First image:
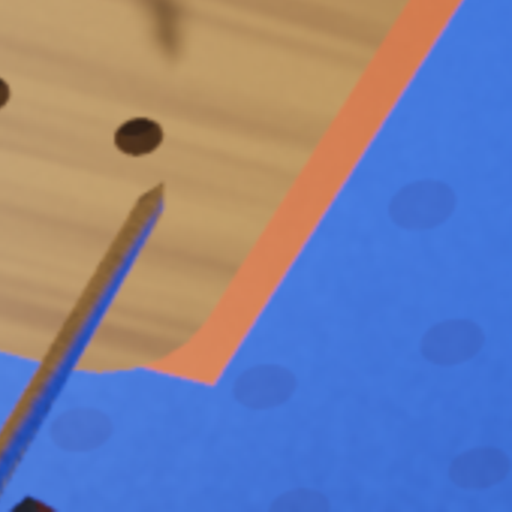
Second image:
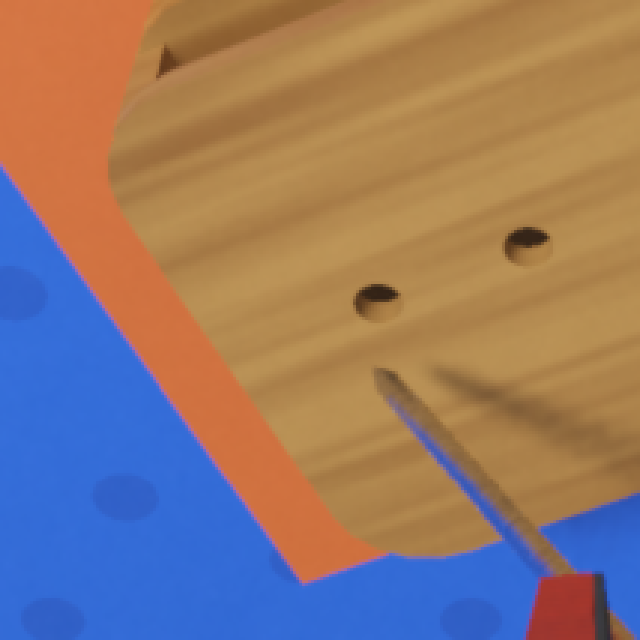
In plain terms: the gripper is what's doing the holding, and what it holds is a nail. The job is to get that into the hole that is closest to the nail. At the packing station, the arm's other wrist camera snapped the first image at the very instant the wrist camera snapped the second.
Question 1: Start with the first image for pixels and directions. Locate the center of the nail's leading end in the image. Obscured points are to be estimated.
[162, 184]

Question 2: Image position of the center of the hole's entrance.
[138, 136]

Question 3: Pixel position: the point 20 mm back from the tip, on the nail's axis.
[80, 325]

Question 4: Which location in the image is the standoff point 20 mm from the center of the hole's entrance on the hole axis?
[184, 308]

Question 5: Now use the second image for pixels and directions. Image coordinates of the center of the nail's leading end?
[373, 367]

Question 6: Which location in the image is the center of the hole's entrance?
[378, 303]

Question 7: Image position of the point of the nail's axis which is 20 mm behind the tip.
[464, 470]

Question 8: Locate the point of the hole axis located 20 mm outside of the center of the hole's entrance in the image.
[361, 473]

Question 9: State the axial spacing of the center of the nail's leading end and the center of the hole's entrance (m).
0.0069

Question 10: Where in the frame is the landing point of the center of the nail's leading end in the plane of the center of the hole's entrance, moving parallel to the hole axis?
[379, 313]

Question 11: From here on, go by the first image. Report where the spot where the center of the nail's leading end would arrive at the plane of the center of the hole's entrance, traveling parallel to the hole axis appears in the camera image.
[147, 129]

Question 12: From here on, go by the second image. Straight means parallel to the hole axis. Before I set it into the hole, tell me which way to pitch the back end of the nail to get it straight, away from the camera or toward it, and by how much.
Away from the camera by 20.1°

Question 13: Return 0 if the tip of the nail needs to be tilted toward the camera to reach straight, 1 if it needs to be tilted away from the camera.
0

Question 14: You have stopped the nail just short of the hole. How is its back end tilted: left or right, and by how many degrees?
Right, 22.2°

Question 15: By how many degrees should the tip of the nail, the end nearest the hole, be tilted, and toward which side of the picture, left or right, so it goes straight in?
22.2° to the right

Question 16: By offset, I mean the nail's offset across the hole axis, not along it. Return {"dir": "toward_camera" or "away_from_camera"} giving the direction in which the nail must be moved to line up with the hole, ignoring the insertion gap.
{"dir": "toward_camera"}

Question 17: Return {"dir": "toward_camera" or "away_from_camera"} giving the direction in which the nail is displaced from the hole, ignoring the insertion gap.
{"dir": "away_from_camera"}

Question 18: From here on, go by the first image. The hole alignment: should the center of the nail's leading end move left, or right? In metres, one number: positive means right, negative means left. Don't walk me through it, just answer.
-0.0009

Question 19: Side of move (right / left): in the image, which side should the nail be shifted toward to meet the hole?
Left
